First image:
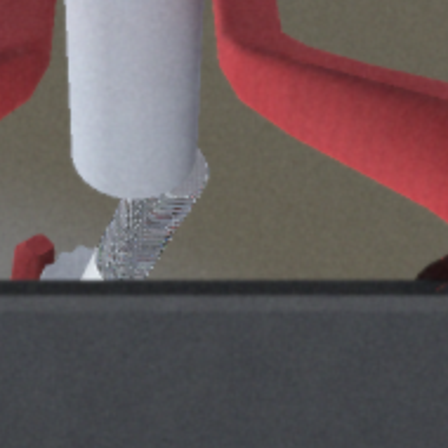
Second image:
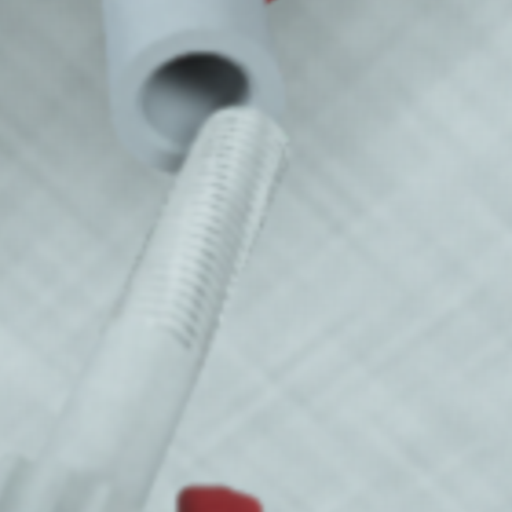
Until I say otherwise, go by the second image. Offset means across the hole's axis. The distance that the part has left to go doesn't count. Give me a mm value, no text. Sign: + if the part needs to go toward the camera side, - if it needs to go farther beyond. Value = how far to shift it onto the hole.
3.8
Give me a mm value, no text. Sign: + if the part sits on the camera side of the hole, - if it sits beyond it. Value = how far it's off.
-3.8
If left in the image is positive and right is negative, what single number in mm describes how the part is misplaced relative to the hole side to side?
-3.3 mm
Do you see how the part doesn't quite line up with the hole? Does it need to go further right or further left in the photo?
It needs to go further left.
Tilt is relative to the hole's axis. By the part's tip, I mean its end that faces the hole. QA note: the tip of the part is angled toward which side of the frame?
Right
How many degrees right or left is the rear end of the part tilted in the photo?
20.5° left.
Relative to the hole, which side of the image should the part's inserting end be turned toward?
Left
